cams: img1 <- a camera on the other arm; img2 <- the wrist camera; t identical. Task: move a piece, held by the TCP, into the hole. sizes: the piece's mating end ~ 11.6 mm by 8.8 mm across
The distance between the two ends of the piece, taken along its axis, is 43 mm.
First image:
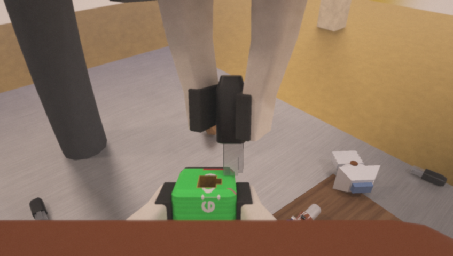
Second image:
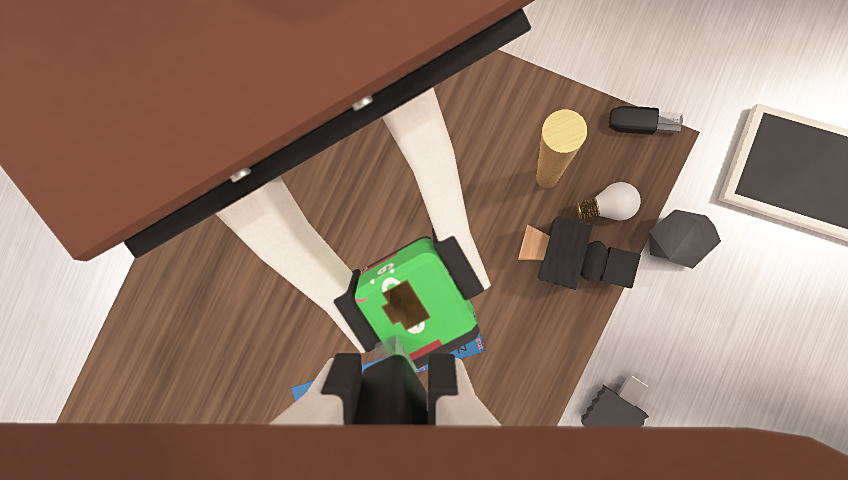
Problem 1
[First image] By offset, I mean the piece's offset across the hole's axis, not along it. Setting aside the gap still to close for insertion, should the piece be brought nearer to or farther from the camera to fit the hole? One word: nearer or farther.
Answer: nearer

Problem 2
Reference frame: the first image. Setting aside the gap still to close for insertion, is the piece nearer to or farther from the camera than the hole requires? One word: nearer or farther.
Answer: farther

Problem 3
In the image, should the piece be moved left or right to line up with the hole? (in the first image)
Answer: Left

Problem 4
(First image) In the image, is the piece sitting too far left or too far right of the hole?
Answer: Right
